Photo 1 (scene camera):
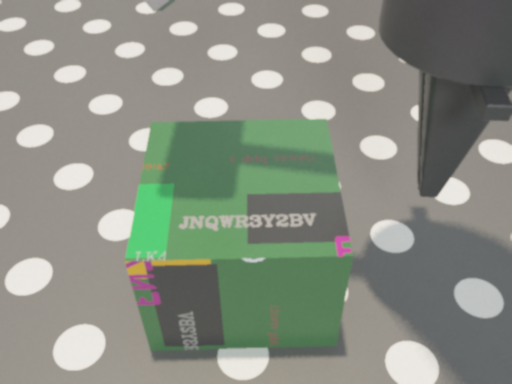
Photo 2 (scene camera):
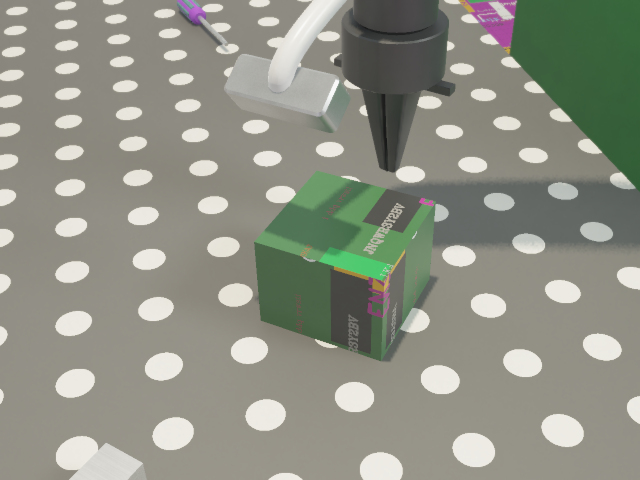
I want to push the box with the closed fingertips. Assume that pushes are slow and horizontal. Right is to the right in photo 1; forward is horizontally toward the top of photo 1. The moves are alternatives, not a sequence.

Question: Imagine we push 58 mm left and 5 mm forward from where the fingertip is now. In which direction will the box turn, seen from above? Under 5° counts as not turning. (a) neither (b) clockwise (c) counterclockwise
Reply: c

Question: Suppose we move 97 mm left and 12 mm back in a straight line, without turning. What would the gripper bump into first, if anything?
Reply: The box

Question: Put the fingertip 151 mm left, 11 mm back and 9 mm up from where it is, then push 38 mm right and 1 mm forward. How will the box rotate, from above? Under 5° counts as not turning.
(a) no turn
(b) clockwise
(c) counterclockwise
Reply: a

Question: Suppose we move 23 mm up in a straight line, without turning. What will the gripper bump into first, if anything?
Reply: Nothing

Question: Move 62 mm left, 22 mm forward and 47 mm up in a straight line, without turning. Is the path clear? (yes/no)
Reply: yes
